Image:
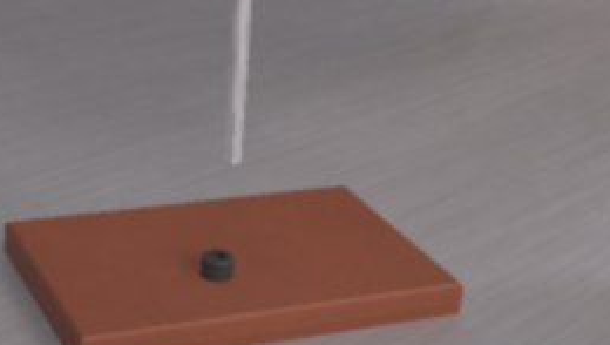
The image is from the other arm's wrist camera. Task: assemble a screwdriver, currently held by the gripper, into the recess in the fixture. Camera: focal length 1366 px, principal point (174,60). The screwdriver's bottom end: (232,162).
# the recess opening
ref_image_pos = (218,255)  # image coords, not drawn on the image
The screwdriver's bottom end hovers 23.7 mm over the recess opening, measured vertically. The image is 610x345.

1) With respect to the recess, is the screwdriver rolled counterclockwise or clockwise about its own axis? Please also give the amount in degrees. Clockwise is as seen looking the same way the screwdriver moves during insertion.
Hard to tell from this view: somewhere between 22° clockwise and 35° counterclockwise. A closer look or another angle would help.

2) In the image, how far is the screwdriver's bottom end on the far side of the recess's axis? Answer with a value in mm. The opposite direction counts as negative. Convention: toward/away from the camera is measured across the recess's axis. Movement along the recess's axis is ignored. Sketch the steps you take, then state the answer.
Tip at (232,162), recess at (218,255)
Gap along the axis ≈ 23.7 mm
Pushed straight in, it lands at (220,276)
Its miss has a component of 20.2 px closer to the camera
Scale that way ≈ 2.4 px/mm
Offset = 20.2 / 2.4 = 8.4 mm
Answer: -8.4

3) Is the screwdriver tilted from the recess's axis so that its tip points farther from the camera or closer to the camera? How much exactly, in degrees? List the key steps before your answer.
Tip at (232,162)
20 mm back along its center line: (238,57)
If it were straight, that would be at (242,61)
The difference has a component of 5.0 px farther from the camera
At about 1.78 px/mm, that's 5.0 / 1.78 = 2.8 mm
Its top leans asin(2.8 / 20) = 8° that way, so its tip points closer to the camera
Answer: closer, 8°

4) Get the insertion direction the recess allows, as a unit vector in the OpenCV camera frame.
[-0.08, 0.94, 0.33]

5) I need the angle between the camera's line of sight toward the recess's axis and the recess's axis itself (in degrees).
63°

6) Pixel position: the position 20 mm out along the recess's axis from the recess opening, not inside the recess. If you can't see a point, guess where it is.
(227,162)

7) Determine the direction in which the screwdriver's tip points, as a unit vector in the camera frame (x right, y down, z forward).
[-0.05, 0.98, 0.19]
